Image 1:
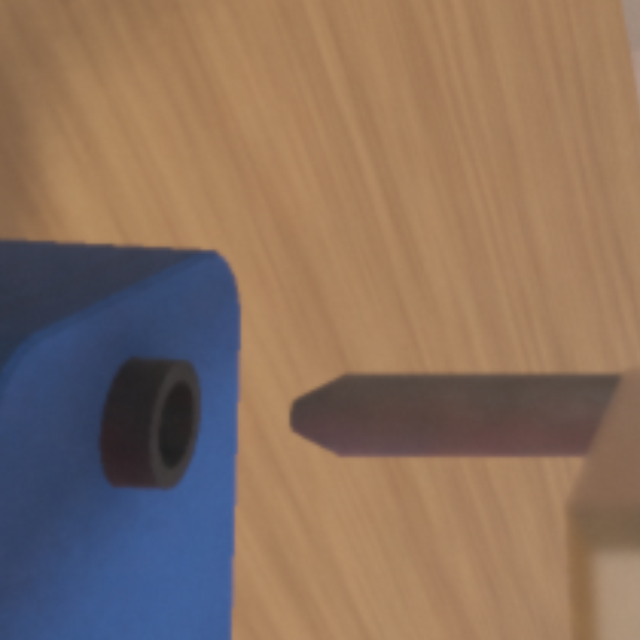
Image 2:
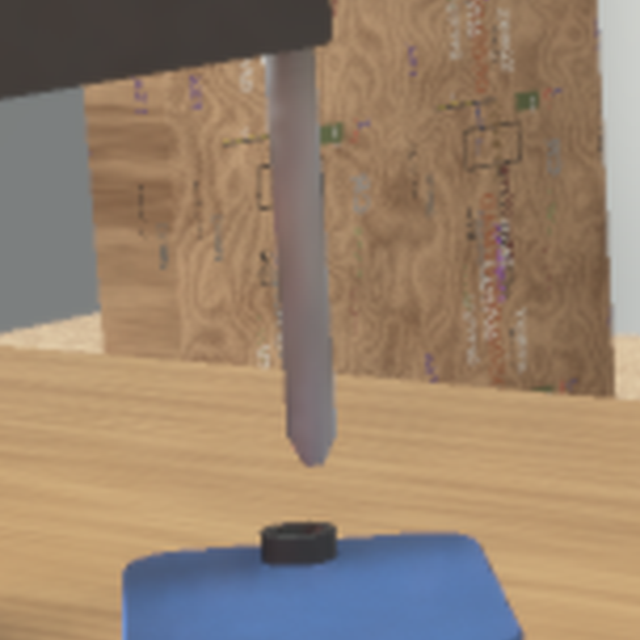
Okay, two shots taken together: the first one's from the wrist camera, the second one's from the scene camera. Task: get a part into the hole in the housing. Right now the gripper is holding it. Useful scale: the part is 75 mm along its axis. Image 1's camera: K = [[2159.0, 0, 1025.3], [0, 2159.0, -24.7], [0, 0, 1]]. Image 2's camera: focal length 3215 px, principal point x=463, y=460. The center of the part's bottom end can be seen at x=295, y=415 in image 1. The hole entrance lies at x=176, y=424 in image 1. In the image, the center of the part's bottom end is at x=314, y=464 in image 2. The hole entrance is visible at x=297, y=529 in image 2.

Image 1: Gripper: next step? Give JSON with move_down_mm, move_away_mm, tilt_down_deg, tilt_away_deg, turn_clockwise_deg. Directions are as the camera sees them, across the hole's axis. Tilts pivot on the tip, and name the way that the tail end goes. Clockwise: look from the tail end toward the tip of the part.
{"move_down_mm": 1.1, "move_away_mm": -2.4, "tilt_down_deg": 3, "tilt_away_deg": 0, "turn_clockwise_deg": 0}
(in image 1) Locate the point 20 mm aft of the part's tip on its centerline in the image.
x=555, y=415
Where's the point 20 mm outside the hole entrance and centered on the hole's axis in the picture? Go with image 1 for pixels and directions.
x=440, y=438
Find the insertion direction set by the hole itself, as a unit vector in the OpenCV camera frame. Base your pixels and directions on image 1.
[-1.00, -0.05, 0.01]
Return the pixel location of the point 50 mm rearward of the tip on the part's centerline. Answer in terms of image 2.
x=289, y=66
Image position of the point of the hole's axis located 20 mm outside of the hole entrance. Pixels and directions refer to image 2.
x=287, y=374
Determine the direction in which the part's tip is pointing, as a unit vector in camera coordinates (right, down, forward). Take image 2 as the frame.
[0.05, 0.99, 0.15]
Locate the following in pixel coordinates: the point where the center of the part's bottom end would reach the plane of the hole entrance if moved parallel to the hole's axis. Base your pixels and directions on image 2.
x=318, y=527
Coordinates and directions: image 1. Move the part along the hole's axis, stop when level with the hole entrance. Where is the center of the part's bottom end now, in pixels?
x=190, y=409
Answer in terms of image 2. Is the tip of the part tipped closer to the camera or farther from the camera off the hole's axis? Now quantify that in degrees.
closer, 3°
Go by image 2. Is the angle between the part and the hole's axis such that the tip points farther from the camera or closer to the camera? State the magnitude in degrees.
closer, 3°
